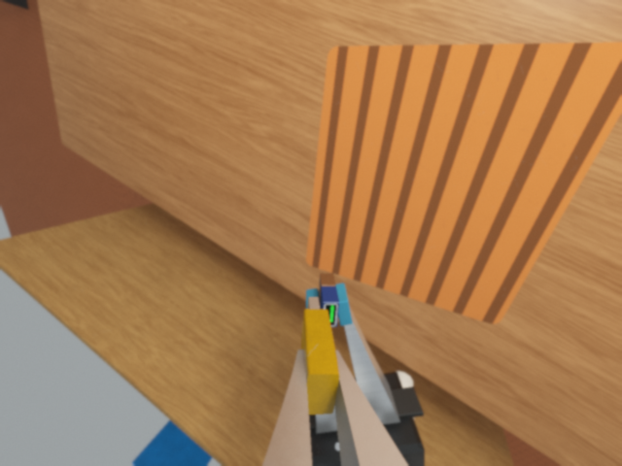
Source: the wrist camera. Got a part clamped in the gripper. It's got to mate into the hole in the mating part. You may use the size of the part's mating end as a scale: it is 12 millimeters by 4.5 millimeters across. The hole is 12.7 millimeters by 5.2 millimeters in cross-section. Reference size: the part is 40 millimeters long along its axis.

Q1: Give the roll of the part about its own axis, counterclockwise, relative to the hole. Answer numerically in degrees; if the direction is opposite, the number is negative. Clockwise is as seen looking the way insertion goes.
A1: -3

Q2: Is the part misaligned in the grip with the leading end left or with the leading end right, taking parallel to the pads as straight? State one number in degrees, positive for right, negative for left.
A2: 0

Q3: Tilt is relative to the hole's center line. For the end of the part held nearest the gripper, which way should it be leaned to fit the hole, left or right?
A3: left

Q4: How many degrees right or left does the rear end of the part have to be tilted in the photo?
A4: 2° left.

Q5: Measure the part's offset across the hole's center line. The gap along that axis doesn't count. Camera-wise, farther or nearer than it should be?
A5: Nearer

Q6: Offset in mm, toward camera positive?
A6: 7.6 mm

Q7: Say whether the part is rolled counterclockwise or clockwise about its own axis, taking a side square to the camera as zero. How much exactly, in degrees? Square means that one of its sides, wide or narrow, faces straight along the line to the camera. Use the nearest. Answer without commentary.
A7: Clockwise, 9°

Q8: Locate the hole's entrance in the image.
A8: [330, 315]

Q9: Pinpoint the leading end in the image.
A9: [312, 307]

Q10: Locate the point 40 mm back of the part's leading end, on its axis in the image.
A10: [320, 393]

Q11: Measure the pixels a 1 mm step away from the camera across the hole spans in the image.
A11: 1.6

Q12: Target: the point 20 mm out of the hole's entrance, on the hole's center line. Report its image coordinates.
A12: [335, 349]

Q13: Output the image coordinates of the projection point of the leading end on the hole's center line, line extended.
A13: [330, 318]

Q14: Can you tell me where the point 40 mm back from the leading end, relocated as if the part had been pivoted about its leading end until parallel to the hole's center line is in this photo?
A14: [316, 395]

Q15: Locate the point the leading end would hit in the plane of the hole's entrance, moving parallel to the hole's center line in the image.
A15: [312, 304]
